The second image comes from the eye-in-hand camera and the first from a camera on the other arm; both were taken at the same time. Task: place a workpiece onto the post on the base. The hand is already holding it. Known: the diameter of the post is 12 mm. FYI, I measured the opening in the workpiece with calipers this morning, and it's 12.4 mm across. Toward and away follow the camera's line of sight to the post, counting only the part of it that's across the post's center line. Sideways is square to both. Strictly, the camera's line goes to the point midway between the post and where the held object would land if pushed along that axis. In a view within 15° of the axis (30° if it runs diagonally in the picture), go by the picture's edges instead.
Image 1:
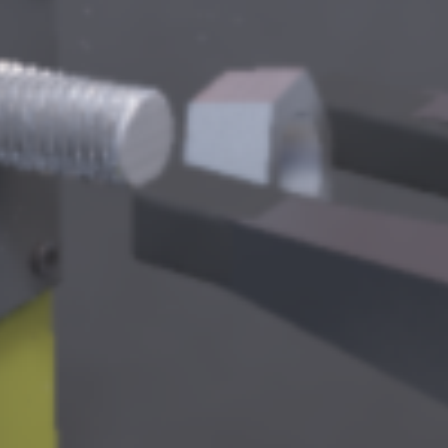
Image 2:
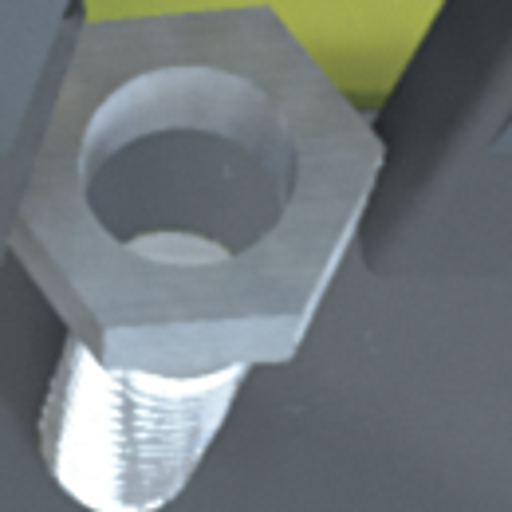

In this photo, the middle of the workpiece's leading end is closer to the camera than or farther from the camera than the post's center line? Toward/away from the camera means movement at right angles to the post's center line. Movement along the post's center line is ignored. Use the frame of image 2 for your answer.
farther
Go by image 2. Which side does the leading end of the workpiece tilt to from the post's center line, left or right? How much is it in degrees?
right, 5°
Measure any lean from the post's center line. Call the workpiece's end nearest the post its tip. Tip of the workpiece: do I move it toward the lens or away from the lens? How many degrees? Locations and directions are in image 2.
Toward the lens, 10°
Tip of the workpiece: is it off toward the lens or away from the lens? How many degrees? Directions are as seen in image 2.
Away from the lens, 10°
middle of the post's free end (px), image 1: (147, 140)
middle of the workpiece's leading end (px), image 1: (218, 165)
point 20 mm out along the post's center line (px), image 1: (296, 169)
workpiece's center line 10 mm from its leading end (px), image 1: (299, 165)
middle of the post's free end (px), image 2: (175, 306)
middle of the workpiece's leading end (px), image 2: (180, 220)
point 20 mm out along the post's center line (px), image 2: (236, 166)
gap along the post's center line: 9 mm
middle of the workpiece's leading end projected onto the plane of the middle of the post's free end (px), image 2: (156, 280)
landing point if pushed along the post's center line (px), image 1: (153, 152)
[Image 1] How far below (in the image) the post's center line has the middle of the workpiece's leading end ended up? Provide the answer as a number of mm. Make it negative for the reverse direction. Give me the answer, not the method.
1
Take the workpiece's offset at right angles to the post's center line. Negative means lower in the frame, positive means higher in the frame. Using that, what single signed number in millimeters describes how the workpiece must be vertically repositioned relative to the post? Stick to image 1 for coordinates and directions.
+1 mm
